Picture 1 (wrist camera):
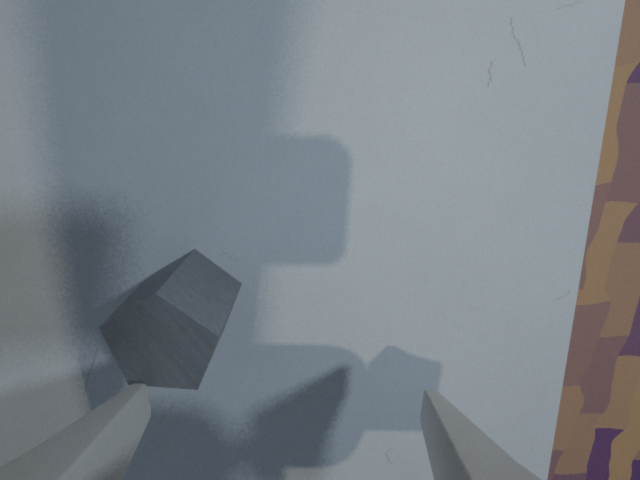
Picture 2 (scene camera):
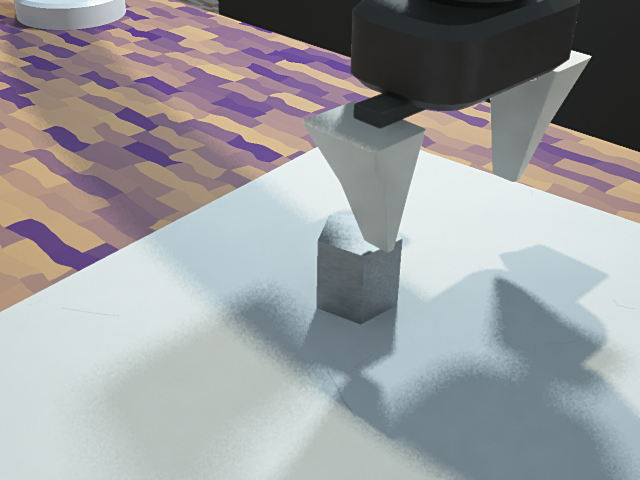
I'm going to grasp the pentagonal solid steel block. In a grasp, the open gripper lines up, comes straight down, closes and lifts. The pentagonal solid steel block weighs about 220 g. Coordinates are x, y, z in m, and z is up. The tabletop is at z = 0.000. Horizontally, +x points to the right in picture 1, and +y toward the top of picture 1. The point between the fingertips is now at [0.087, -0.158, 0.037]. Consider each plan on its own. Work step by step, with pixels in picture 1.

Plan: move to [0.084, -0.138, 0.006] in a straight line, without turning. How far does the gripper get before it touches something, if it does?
Path of the gripper's tip: [285, 401] to [283, 294]
Height above the table: 0.037 m to 0.006 m
After 0.004 m, a finger hits the pentagonal solid steel block at [151, 385].
Answer: About 0.004 m

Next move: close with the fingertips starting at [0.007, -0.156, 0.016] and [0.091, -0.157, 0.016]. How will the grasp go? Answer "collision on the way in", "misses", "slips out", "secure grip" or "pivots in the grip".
Open fingertips: [69, 350] and [302, 355]
Their height above the table: 0.016 m
Way in: clear.
The fingers overlap it by 0.018 m from their tips.
Width at the pads: 0.027 m
Once gripped, the pads press on it about 20° from head-on.
Weight: about 220 g
Center of mass: [180, 317], 0.014 m horizontally from the middle of where it's gripped
The pads can hold that.
Answer: secure grip

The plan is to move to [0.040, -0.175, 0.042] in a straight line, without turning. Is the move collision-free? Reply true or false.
Path of the gripper's tip: [285, 401] to [133, 452]
Height above the table: 0.037 m to 0.042 m
Nothing is in the way.
Answer: true

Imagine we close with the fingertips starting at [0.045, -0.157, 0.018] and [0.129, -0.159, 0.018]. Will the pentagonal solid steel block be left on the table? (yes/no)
Open fingertips: [172, 358] and [408, 363]
Their height above the table: 0.018 m
Way in: a finger hits the pentagonal solid steel block at [153, 385].
Answer: yes

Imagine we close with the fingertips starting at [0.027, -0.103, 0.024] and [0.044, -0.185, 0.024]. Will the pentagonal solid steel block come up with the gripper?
Open fingertips: [74, 216] and [173, 430]
Their height above the table: 0.024 m
Way in: clear.
The fingers overlap it by 0.010 m from their tips.
Width at the pads: 0.026 m
Once gripped, the pads press on it about 20° from head-on.
Weight: about 220 g
Center of mass: [180, 317], 0.013 m horizontally from the middle of where it's gripped
The pads can hold that.
Answer: Yes.

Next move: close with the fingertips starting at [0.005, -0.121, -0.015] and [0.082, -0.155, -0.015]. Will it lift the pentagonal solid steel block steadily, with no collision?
Open fingertips: [93, 231] and [285, 304]
Their height above the table: -0.015 m
Way in: a finger hits the table at [293, 316].
Answer: No
